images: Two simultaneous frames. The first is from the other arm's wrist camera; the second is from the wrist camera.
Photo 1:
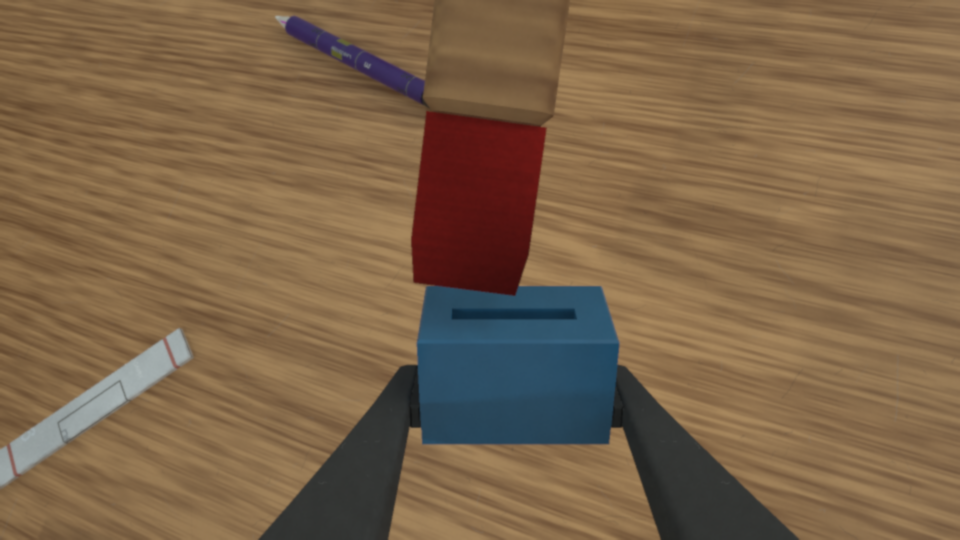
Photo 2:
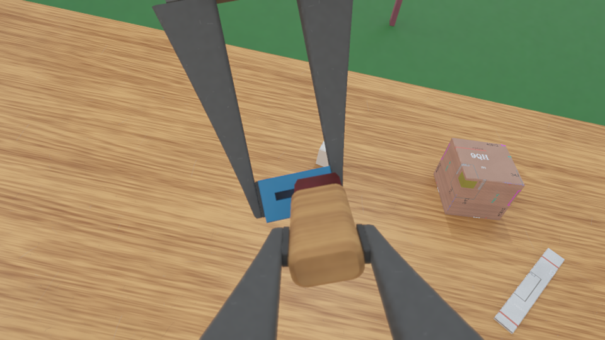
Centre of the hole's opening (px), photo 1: (513, 313)
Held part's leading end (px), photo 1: (464, 289)
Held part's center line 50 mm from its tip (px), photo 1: (500, 14)
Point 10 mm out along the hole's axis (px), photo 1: (514, 269)
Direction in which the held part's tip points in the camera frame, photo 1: [-0.13, 0.98, 0.12]
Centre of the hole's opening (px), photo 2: (299, 191)
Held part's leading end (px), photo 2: (316, 176)
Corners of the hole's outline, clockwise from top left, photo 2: (274, 192), (321, 182), (323, 190), (276, 200)
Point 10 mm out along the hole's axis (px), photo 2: (300, 191)
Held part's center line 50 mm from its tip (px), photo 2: (321, 217)
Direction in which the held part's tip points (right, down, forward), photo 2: [-0.02, -0.31, 0.95]
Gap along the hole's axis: 8.8 mm
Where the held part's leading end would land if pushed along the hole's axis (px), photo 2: (314, 176)
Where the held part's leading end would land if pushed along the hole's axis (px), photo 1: (465, 329)
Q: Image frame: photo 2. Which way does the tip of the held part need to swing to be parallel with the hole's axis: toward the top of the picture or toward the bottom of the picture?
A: Down
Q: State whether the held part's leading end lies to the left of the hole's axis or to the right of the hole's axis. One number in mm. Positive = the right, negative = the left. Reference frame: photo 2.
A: 8.1
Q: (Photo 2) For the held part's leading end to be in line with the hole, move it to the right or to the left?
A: Left
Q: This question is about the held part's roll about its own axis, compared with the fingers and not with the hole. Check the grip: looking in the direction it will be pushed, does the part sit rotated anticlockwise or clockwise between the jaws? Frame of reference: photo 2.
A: It sits rotated anticlockwise between the jaws.
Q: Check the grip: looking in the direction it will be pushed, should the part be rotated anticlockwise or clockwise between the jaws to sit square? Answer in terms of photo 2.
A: It should be rotated clockwise between the jaws.
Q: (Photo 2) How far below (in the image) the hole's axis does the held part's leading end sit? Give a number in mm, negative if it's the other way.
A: -7.7
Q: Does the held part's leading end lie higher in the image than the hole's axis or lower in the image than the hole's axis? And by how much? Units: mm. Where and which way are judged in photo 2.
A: Higher, 7.7 mm
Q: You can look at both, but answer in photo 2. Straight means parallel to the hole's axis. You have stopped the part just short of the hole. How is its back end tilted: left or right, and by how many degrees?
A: Left, 3.4°
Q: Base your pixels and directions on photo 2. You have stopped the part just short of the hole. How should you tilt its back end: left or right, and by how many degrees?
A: Right, 3.4°
